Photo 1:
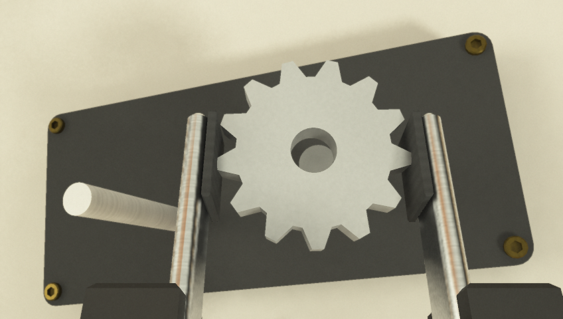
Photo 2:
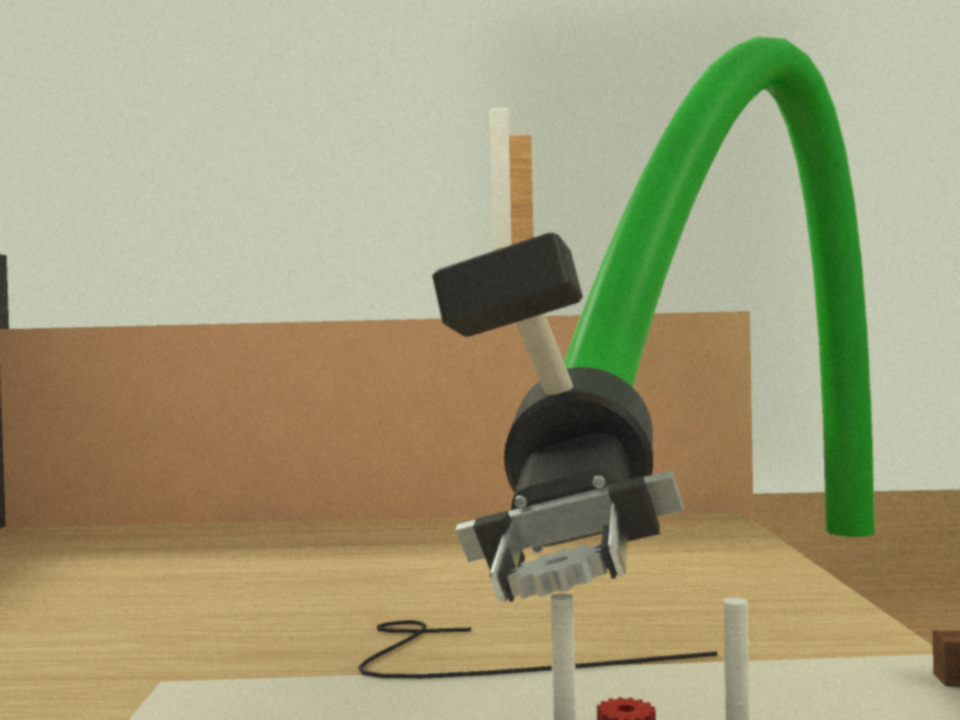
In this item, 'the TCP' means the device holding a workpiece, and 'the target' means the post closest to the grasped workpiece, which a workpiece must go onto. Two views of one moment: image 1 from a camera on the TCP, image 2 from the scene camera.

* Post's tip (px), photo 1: x=317, y=163
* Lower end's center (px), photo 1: x=311, y=158
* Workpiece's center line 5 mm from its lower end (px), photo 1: x=313, y=153
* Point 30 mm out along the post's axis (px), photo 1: x=281, y=125
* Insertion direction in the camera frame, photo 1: [0.26, 0.20, 0.94]
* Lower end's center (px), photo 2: x=561, y=580
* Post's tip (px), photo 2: x=561, y=596
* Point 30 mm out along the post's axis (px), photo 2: x=560, y=515
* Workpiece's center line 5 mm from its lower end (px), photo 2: x=557, y=567
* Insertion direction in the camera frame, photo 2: [0.02, 1.00, 0.02]
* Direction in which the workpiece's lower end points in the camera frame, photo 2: [0.28, 0.96, -0.04]
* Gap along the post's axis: 6.1 mm
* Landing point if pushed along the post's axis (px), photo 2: x=562, y=596
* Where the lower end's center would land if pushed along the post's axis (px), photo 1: x=317, y=164
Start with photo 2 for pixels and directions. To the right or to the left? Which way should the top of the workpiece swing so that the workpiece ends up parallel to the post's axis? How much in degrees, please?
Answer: 15.1° right
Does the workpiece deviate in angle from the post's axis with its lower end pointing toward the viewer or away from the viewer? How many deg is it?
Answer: 2.2° toward
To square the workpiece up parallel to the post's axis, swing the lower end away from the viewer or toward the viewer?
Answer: Away
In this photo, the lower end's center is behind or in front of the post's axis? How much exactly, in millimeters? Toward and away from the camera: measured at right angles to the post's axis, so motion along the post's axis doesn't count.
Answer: 0.3 mm behind
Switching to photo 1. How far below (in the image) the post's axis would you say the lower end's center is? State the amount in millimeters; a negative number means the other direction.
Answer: 0.3
